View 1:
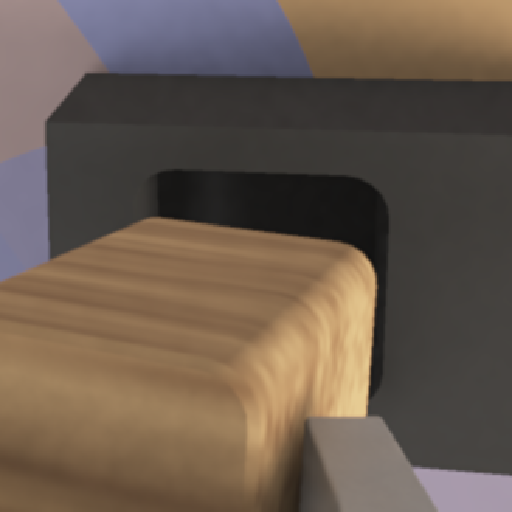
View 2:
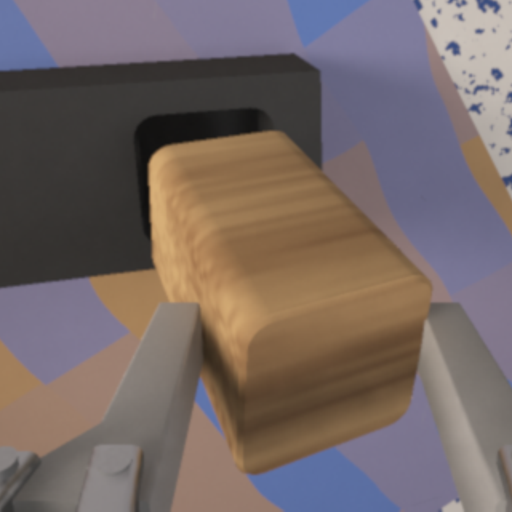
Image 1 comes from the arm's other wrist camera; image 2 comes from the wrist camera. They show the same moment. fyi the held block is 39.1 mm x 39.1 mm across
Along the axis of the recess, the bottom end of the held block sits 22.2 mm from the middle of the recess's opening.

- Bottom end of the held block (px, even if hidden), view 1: [239, 355]
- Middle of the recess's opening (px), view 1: [257, 290]
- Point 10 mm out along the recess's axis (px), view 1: [254, 315]
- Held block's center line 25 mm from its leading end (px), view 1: [187, 403]
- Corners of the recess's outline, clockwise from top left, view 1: [133, 167], [391, 177], [381, 413], [136, 393]
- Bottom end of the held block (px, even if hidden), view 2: [221, 200]
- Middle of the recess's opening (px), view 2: [208, 177]
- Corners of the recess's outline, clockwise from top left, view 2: [131, 116], [273, 105], [277, 232], [144, 248]
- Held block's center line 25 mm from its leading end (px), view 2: [255, 252]
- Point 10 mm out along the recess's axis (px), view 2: [211, 189]
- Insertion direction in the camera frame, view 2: [-0.21, -0.26, 0.94]
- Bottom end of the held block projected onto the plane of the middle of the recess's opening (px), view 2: [213, 173]
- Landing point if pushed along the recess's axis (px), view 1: [246, 295]
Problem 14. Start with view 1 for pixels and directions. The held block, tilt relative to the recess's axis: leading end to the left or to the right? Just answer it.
Right
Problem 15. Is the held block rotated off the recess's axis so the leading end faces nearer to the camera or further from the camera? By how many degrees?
9° further
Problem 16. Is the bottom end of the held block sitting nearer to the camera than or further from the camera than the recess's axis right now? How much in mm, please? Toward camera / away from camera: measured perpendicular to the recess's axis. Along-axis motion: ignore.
1 mm further
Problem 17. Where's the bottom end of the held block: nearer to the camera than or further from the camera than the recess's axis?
Further
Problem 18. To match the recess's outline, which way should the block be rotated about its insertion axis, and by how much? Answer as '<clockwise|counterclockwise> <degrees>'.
counterclockwise 2
